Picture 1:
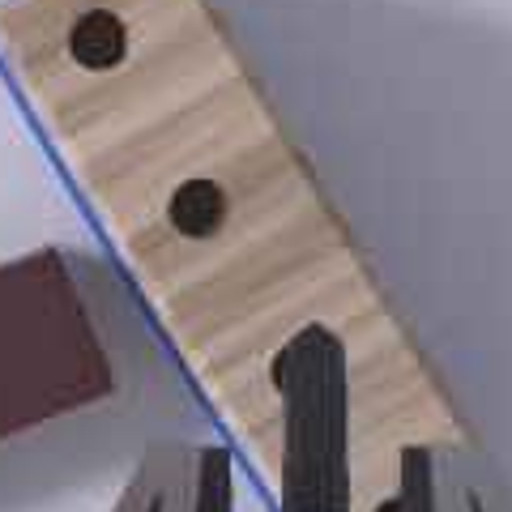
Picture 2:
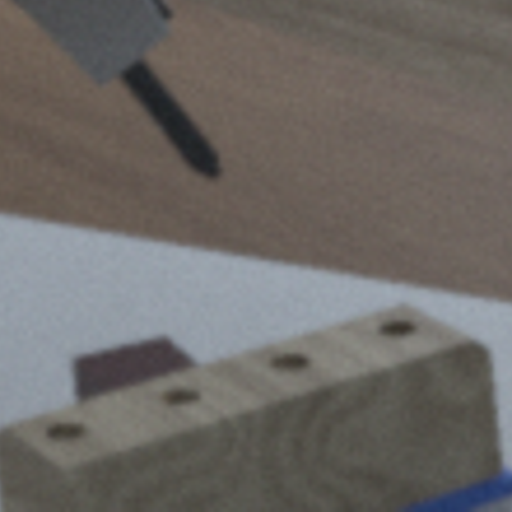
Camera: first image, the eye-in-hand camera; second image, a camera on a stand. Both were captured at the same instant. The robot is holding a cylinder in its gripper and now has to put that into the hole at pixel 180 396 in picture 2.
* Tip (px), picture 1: (315, 329)
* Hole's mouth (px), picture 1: (300, 371)
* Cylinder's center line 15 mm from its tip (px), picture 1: (315, 440)
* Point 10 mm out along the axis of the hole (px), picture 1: (313, 385)
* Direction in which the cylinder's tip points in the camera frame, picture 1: [0.00, -0.40, 0.92]
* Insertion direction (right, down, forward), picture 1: [-0.16, 0.16, 0.97]
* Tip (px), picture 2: (217, 177)
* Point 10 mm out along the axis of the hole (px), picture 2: (174, 342)
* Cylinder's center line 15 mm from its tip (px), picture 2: (164, 110)
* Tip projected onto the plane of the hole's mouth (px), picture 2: (240, 383)
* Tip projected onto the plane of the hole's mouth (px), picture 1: (265, 285)
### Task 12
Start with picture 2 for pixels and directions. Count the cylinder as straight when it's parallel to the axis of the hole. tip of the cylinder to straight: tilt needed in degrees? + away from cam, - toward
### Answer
+10°
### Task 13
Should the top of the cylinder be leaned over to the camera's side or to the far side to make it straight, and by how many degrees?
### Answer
To the camera's side, 10 degrees.
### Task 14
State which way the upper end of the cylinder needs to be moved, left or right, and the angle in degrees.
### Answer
Right, 33 degrees
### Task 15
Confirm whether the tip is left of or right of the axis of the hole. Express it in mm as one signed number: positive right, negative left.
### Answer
+10.9
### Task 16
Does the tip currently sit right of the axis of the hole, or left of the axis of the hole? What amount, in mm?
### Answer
10.9 mm right
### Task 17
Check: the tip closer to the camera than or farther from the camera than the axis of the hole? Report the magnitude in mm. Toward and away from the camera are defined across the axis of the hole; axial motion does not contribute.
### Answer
3.8 mm farther
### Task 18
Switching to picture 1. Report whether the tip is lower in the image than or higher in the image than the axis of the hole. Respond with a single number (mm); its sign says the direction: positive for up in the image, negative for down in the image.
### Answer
+10.7
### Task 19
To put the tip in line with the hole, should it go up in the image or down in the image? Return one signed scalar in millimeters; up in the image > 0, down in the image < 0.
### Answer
-10.7
